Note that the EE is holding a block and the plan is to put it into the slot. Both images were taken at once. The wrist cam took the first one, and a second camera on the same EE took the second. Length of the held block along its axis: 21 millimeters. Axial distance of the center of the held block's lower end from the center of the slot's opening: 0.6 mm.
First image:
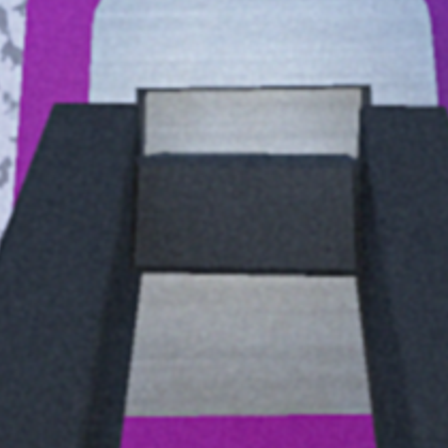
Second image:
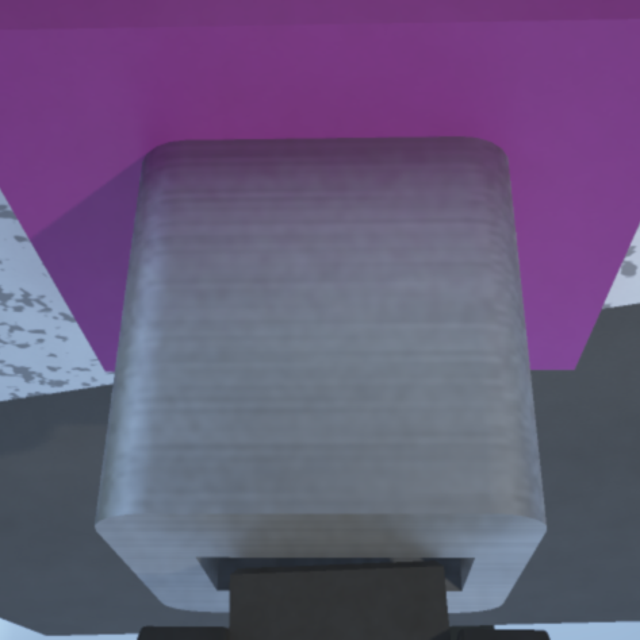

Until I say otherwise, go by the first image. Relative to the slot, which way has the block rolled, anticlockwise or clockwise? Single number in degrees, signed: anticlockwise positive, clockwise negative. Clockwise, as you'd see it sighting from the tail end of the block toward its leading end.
-1
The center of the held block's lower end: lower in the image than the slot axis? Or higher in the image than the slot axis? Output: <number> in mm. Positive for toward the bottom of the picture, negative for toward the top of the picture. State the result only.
+3.6
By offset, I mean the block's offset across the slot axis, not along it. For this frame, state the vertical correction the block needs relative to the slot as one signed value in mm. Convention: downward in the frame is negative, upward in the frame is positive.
+3.6 mm
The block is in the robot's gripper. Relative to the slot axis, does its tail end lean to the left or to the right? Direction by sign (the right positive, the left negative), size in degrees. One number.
-3
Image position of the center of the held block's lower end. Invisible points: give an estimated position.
(255,199)
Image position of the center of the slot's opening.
(255,161)
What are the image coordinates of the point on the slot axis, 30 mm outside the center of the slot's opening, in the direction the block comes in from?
(256,173)
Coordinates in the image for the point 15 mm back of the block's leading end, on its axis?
(248,210)
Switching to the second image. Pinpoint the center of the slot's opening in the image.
(337,575)
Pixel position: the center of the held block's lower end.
(336,573)
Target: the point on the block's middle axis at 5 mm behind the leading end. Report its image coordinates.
(339,628)
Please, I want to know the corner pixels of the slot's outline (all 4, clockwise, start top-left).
(195,557), (475,557), (461,591), (217,590)
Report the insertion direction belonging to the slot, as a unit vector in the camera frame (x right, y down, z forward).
[0.01, -0.86, 0.52]
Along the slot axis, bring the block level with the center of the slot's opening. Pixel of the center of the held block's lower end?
(336,567)
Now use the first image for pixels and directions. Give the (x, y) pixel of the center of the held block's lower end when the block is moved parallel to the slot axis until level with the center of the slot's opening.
(254,198)
